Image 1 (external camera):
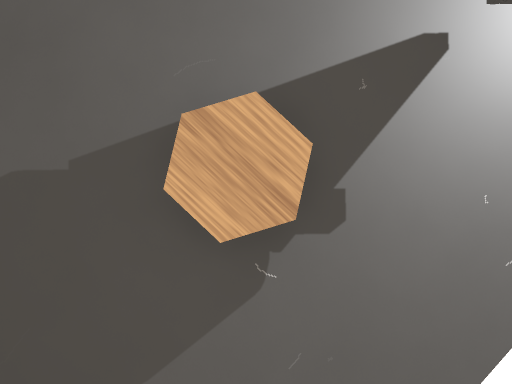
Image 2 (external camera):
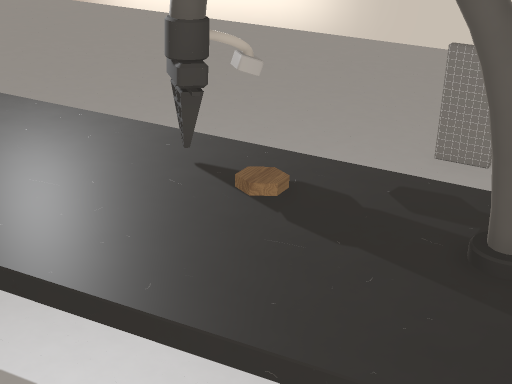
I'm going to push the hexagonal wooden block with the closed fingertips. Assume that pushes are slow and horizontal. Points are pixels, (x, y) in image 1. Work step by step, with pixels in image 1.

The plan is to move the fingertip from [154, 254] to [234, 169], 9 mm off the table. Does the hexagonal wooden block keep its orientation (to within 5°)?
Center of mass: [239, 168]
Looking along the push, its line passes 1 mm left of the center of mass.
That leaves almost no lever to turn it.
Answer: Yes.
